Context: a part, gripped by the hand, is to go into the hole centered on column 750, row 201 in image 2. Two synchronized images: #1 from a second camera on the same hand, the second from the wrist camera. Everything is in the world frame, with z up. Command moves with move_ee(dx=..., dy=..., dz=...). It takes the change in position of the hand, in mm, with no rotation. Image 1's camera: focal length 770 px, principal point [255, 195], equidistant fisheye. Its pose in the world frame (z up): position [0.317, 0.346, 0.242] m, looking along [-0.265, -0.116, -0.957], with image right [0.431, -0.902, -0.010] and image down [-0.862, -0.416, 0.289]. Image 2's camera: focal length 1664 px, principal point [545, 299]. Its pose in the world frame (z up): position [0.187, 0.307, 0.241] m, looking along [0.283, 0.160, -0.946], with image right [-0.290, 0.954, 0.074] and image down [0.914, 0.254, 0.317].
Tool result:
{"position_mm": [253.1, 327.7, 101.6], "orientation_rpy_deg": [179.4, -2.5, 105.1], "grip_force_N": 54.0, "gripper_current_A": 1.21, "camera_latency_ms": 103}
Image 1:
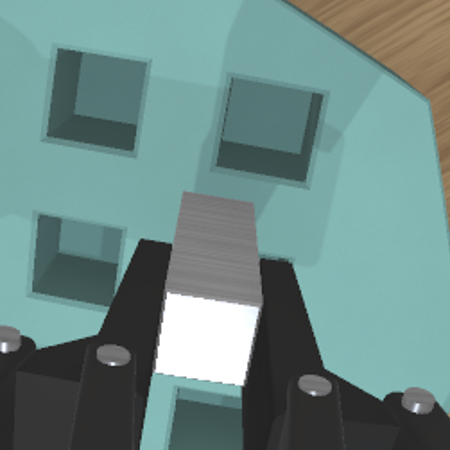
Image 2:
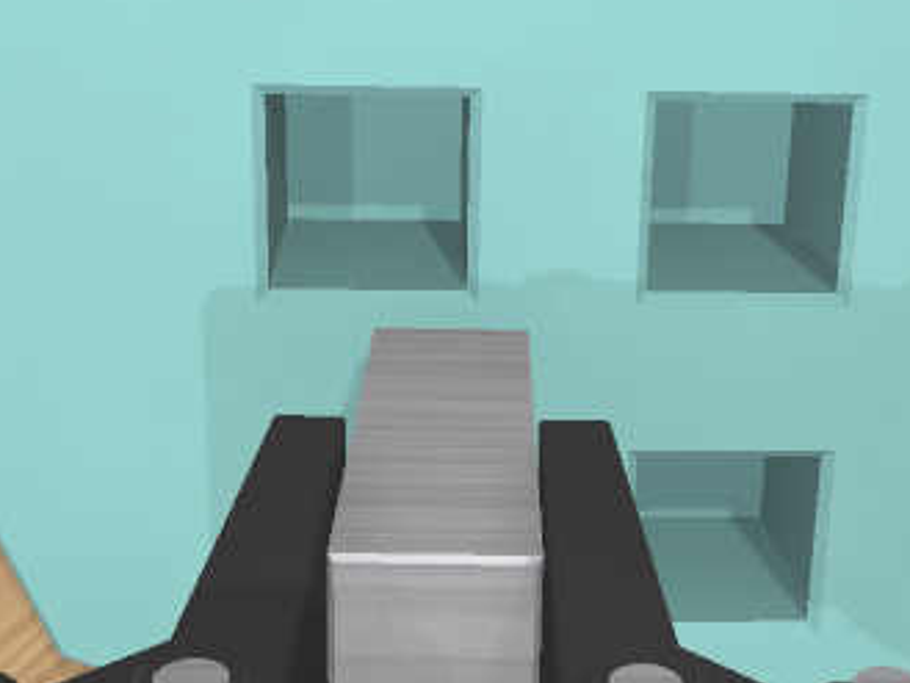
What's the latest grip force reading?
54.0 N
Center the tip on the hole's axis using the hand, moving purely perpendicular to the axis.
move_ee(dx=-29.3, dy=28.8, dz=0.0)
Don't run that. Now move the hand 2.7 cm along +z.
move_ee(dx=0.0, dy=0.0, dz=27.0)
